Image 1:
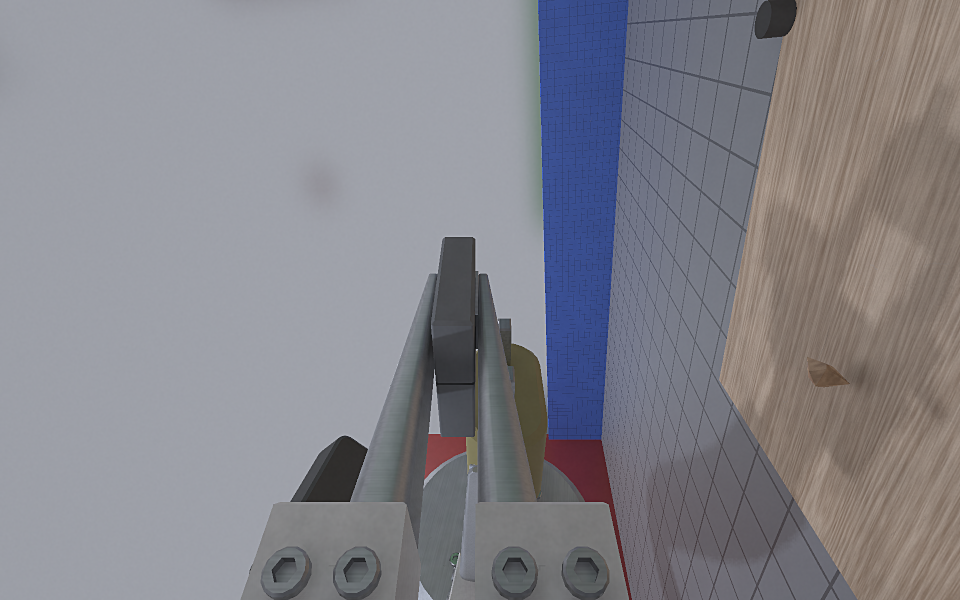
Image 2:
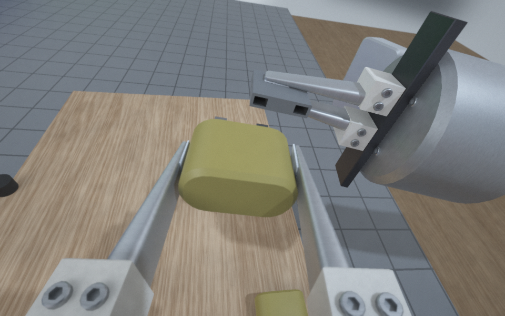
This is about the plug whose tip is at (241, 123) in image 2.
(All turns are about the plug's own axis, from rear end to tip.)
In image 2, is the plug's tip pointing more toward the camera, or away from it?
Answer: Away
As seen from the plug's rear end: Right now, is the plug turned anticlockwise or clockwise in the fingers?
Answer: Clockwise
